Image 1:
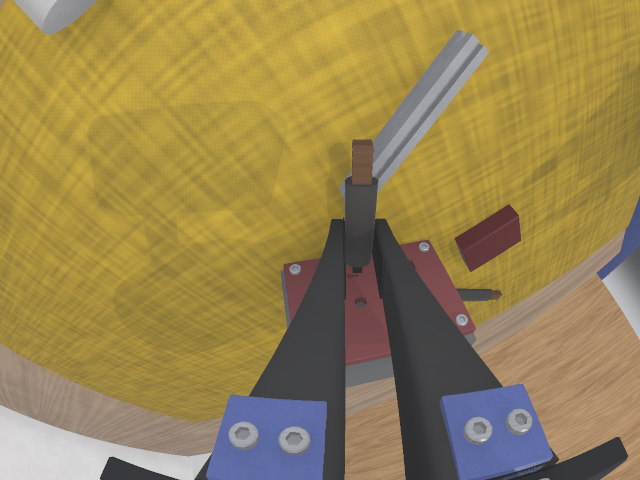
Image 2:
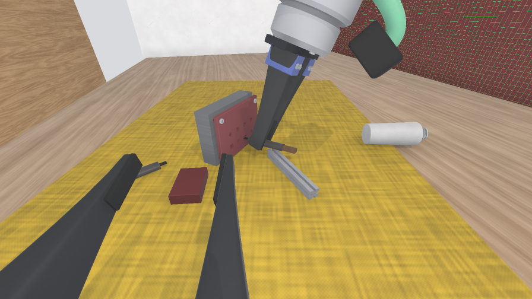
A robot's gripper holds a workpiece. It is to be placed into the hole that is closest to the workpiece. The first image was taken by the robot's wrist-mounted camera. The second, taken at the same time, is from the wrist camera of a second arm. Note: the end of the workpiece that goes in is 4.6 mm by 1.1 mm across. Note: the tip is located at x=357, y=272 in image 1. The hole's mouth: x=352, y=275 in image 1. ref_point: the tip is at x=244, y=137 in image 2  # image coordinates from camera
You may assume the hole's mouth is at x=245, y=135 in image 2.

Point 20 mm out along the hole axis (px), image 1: x=353, y=246
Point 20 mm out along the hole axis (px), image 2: x=259, y=139
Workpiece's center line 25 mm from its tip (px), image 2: x=262, y=142
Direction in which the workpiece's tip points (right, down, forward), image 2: [-0.89, -0.24, 0.40]
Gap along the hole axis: 0 mm
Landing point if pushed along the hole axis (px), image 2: x=244, y=137
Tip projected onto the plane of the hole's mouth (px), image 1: x=357, y=272

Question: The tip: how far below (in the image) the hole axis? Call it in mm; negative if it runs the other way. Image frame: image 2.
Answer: +3

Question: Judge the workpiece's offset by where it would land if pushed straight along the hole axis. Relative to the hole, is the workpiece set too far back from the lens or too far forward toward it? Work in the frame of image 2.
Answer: Too far forward toward the lens, 1 mm.

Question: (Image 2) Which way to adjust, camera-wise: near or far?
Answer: Far.

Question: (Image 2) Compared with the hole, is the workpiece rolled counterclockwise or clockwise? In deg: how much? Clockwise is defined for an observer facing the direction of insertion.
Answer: Can't tell exactly from this view: somewhere between 36° clockwise and 6° clockwise. I'd look again from closer, or from another side.

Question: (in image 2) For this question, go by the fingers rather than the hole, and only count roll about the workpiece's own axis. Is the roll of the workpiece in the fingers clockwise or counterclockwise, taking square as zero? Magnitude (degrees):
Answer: Hard to tell from this view: probably between 14° clockwise and 15° counterclockwise. I'd look again from closer, or from another side.

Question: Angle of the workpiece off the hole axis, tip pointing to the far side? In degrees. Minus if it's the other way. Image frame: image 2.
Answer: 0
